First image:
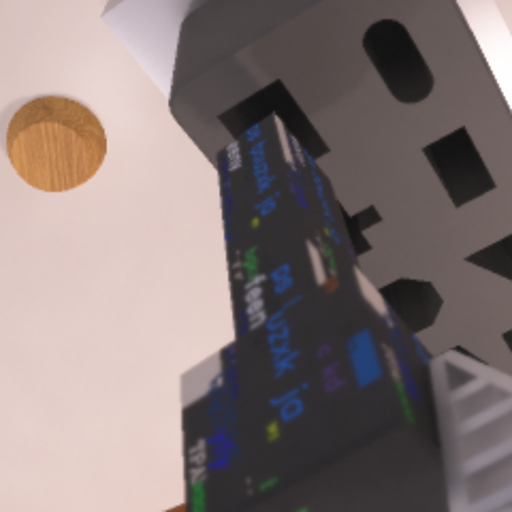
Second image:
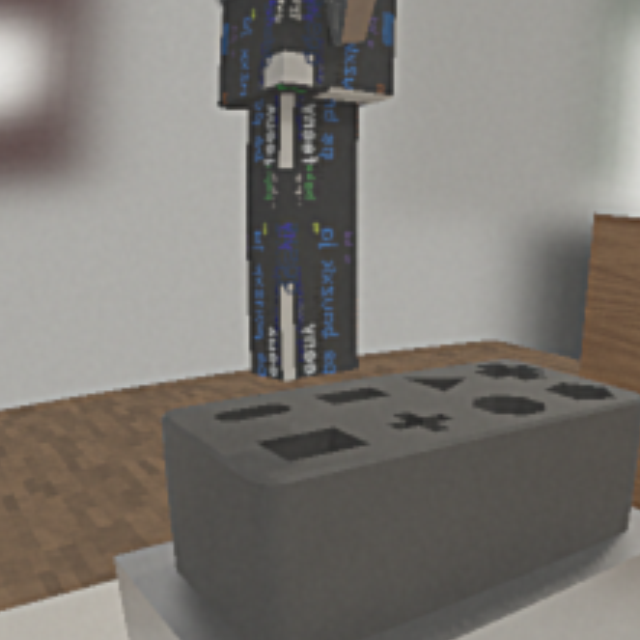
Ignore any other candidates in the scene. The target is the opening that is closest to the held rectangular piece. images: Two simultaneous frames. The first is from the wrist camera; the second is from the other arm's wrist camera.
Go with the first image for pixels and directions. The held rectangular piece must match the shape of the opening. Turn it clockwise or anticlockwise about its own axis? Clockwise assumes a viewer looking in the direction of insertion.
clockwise
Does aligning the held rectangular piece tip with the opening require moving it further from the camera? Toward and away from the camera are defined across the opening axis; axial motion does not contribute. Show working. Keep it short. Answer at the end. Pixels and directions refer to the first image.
The first image: leading end at (274,166), opening at (274,133)
The second image: leading end at (304,371), opening at (312,443)
Let g be the gap along the axis, d the offset away from the first image's camera, and s the offset to the right in the first image
s ≈ -1.2 mm
In the first image it looks 8.1 mm out along the axis: 0.48 g + 0.88 d + 0.01 s = 8.1
In the second image it looks 19.6 mm out along the axis: 0.95 g + 0.02 d + 0.31 s = 19.6
Solving: g = 21.1 mm, d = -2.3 mm
=> yes
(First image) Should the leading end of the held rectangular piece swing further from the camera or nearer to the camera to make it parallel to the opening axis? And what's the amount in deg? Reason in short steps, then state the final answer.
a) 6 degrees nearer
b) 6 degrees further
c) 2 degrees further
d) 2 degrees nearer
Leading end at (274,166)
50 mm back along its center line: (303,292)
If it were straight, that would be at (289,300)
The difference has a component of 6.5 px nearer to the camera
At about 3.93 px/mm, that's 6.5 / 3.93 = 1.7 mm
Its back end leans asin(1.7 / 50) = 2° that way, so its leading end points further from the camera
=> d
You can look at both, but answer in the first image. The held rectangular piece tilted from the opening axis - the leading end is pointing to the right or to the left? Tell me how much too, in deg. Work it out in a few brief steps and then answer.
Leading end at (274,166)
50 mm back along its center line: (303,292)
If it were straight, that would be at (289,300)
The difference has a component of 14.7 px to the right
At about 5.22 px/mm, that's 14.7 / 5.22 = 2.8 mm
Its back end leans asin(2.8 / 50) = 3° that way, so its leading end points to the left
=> 3 degrees left
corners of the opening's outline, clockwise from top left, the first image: (216,116), (279,78), (331,151), (271,185)
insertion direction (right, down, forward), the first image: [-0.09, -0.65, 0.75]
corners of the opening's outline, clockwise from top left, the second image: (255,442), (334,427), (371,444), (288,461)
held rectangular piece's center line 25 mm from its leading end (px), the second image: (302,279)
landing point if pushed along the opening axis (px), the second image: (305,444)
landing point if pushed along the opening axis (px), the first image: (269,127)
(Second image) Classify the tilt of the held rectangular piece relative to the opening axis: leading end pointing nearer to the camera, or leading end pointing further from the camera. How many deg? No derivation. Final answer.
3 degrees nearer
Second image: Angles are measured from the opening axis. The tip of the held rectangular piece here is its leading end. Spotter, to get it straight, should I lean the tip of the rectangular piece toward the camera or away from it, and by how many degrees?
Away from the camera, 3°
